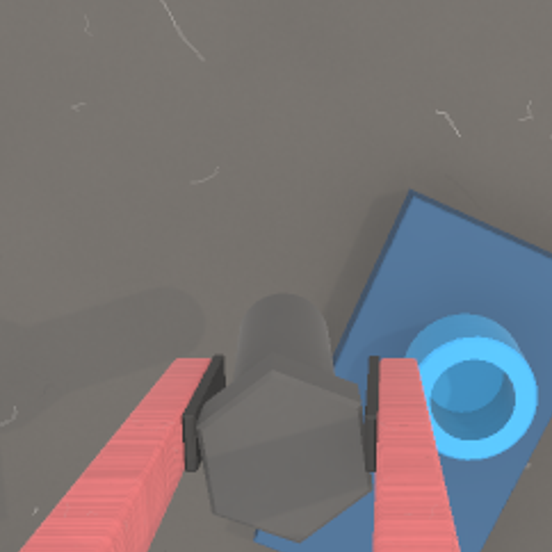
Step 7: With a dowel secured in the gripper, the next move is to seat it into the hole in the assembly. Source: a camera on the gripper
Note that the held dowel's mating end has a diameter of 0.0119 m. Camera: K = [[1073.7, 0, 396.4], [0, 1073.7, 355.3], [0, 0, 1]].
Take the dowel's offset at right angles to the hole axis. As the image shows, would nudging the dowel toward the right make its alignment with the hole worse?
No

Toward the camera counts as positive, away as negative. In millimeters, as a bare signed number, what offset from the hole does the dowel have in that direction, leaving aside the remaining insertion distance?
15

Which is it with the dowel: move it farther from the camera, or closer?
Move it farther from the camera, 15 mm.

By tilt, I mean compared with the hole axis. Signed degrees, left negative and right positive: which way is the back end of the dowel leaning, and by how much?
+3°

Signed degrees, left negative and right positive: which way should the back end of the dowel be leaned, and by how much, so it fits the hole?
-3°
